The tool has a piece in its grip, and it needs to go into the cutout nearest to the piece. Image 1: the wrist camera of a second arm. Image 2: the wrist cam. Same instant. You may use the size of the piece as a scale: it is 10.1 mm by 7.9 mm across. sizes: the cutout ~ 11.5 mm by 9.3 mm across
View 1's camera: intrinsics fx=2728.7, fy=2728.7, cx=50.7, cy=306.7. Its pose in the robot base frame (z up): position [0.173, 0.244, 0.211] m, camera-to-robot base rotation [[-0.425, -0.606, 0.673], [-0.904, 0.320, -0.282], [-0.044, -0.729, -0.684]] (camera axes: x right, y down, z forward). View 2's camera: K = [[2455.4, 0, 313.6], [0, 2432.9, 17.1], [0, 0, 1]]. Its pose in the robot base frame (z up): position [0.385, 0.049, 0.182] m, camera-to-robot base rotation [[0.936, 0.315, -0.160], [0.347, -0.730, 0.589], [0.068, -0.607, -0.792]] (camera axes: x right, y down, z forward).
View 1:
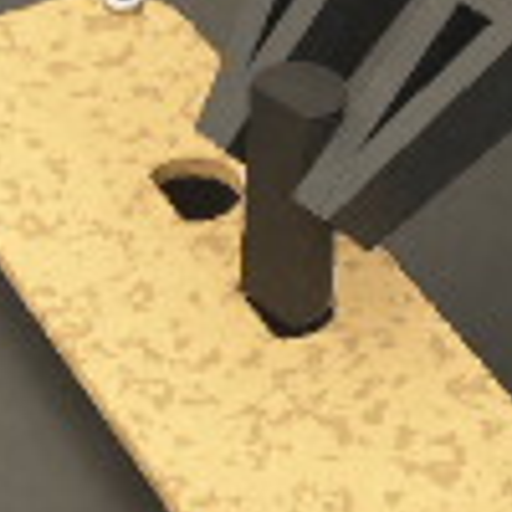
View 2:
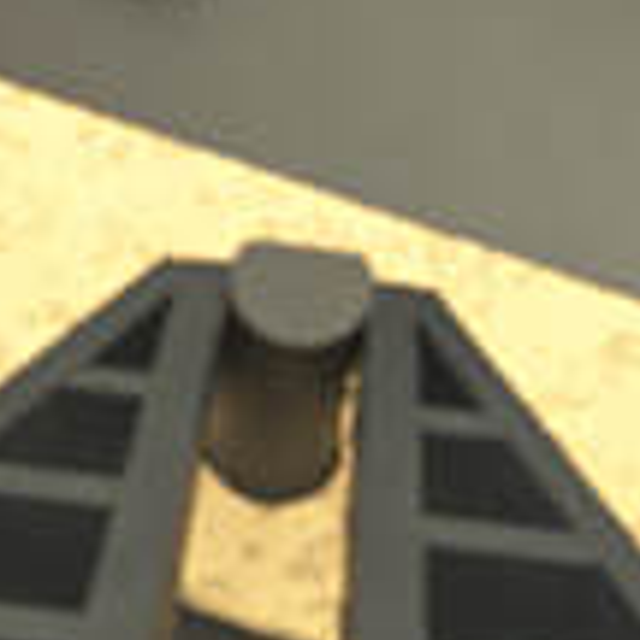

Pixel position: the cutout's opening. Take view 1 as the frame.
(284, 302)
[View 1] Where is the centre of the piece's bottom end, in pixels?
(284, 297)
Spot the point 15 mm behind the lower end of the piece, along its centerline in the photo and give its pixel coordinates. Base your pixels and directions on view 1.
(291, 186)
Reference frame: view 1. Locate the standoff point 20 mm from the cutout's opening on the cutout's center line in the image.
(286, 161)
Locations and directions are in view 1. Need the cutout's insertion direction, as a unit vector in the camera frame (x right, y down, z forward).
[0.04, 0.73, 0.68]
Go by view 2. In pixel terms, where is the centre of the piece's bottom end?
(274, 436)
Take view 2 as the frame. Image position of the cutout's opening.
(274, 441)
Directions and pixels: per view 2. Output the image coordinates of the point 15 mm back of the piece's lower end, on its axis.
(288, 355)
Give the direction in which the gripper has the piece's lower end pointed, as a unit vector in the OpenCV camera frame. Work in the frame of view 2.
[-0.08, 0.54, 0.83]
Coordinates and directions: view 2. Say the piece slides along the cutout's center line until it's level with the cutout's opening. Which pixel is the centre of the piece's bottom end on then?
(273, 440)
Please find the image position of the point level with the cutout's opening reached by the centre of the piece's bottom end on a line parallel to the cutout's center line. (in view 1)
(284, 302)
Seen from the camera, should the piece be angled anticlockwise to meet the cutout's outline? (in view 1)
No
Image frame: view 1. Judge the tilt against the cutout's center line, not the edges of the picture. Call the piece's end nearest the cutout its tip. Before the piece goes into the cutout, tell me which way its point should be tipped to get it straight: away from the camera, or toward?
Away
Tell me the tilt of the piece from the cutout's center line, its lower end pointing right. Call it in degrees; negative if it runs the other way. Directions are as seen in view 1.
-2
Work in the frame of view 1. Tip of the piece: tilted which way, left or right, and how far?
2° to the left
